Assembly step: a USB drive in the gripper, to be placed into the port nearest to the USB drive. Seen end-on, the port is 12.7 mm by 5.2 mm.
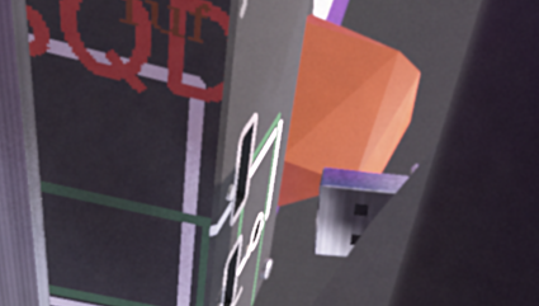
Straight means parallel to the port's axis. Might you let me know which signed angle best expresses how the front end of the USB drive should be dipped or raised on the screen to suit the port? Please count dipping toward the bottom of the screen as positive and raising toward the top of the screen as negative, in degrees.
-7°
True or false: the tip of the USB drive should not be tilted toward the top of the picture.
False
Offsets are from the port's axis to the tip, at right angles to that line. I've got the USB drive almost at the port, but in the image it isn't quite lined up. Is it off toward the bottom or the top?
bottom
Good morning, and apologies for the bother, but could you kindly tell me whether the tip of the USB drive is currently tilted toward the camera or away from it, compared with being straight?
Toward
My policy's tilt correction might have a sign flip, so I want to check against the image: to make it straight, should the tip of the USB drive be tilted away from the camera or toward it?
The tip should be tilted away from the camera.
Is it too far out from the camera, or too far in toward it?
Too far out from the camera, 2 mm.
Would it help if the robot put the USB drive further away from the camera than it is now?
No
